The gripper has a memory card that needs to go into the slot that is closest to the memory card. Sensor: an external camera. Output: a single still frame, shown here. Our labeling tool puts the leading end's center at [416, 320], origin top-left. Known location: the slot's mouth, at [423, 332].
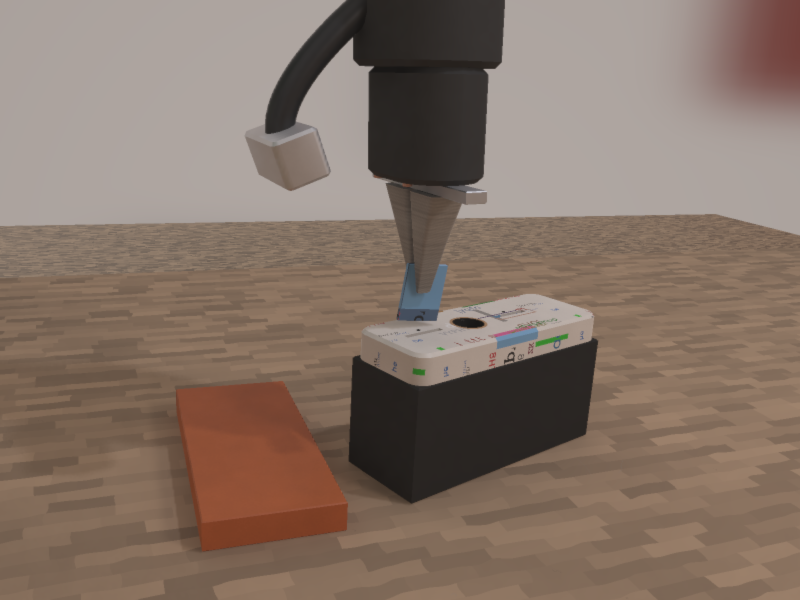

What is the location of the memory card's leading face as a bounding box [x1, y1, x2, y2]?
[396, 319, 436, 321]

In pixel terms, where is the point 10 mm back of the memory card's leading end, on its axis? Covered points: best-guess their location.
[420, 303]

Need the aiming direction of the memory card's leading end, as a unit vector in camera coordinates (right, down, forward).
[-0.18, 0.94, 0.29]

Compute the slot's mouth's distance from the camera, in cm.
41.9 cm

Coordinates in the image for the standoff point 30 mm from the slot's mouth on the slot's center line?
[427, 278]

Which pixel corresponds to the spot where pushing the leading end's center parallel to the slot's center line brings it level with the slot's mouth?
[416, 327]

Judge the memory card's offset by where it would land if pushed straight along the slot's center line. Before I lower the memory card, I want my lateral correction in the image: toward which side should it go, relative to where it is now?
The right.

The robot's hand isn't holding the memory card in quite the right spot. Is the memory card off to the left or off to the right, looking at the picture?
It's off to the left.

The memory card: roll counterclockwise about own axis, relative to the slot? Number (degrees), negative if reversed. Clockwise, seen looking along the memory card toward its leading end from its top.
-13.7

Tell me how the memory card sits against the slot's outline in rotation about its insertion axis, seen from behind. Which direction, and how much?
Clockwise, 13.7 degrees

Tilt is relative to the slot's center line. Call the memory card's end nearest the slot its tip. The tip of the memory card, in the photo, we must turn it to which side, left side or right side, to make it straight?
right

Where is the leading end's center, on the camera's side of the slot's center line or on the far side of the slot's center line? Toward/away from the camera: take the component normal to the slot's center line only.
Far side
